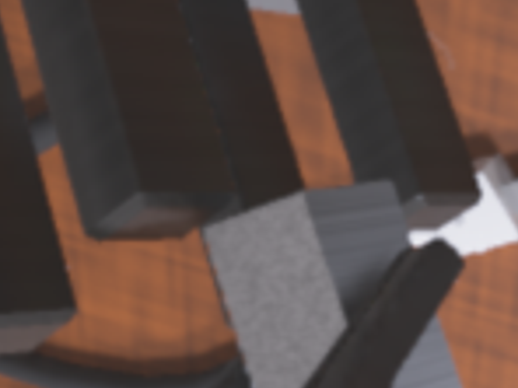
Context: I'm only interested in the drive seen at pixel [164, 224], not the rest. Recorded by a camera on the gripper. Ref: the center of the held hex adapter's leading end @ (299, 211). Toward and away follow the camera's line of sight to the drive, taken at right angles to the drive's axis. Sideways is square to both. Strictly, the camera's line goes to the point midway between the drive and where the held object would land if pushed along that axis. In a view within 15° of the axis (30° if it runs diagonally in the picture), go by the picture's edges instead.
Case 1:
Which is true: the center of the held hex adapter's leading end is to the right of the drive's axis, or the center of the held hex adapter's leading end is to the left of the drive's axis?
Right
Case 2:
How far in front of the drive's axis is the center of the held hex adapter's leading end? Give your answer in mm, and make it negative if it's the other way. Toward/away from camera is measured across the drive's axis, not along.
-0.3
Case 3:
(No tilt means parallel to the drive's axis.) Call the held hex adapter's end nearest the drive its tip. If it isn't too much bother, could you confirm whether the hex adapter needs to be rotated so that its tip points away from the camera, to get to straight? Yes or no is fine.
Yes
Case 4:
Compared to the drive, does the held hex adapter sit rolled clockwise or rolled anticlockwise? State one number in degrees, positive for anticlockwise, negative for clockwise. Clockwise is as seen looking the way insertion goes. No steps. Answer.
5
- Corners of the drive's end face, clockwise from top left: (96, 243), (145, 206), (230, 206), (182, 240)
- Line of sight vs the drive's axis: 69 degrees
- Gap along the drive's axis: 1.8 mm
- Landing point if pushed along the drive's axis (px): (293, 195)
